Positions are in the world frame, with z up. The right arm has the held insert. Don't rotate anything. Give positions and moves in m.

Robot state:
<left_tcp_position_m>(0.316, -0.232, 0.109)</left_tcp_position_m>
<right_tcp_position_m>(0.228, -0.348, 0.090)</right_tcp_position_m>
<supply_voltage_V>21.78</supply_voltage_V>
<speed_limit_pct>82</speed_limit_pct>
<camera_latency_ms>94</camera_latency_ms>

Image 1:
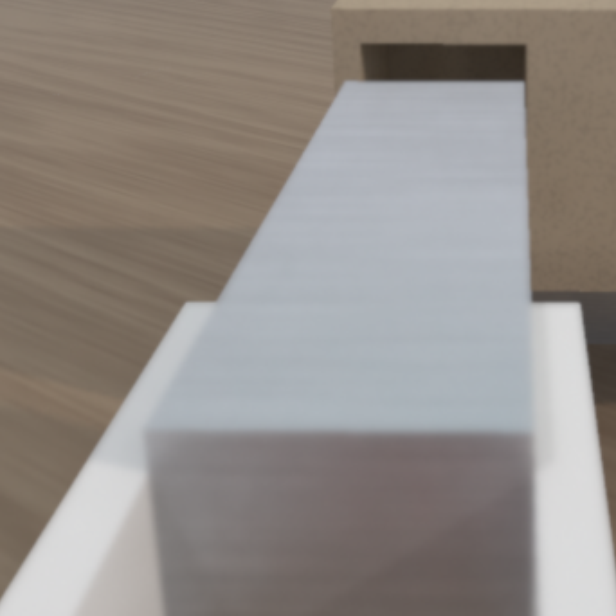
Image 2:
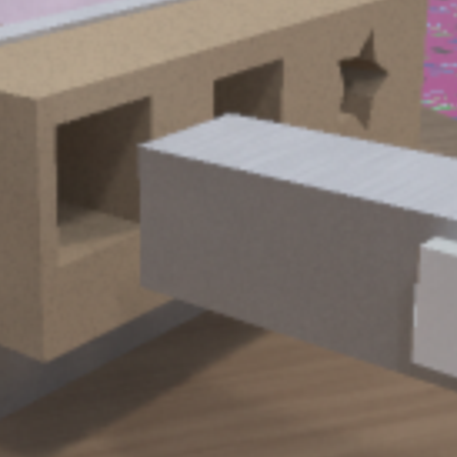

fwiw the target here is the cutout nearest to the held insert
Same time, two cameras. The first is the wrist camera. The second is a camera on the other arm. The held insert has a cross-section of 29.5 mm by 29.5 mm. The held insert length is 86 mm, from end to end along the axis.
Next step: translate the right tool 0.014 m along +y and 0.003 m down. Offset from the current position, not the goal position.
(0.000, 0.014, -0.003)
